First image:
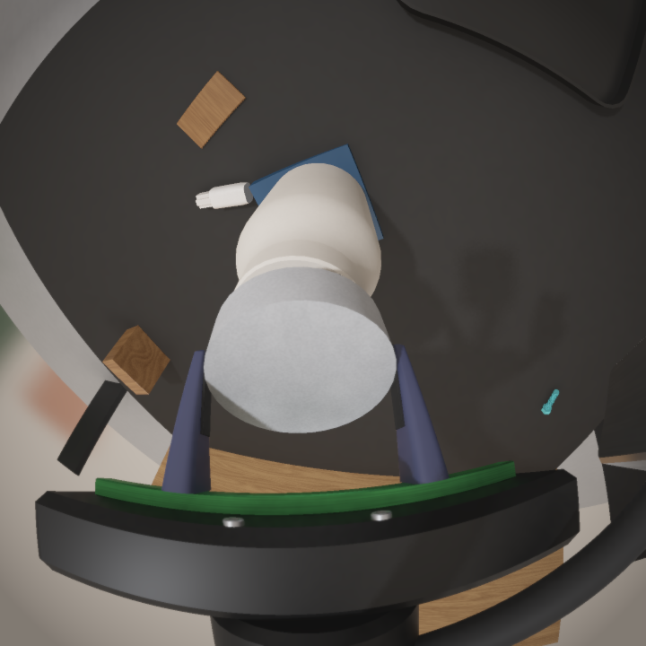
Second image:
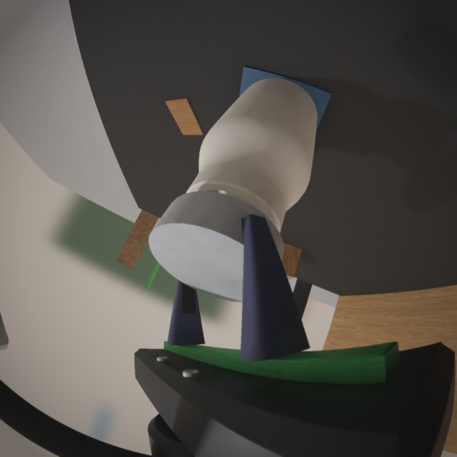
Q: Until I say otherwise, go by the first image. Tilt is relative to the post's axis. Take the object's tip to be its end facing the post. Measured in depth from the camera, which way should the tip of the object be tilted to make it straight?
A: Toward the camera
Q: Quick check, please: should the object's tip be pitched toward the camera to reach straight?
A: Yes
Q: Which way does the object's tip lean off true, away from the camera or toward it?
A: Away
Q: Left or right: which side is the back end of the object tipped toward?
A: Right
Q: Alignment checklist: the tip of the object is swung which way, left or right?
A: left
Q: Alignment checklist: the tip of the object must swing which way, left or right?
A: right
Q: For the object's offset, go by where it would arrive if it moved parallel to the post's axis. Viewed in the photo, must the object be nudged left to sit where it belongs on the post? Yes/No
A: Yes
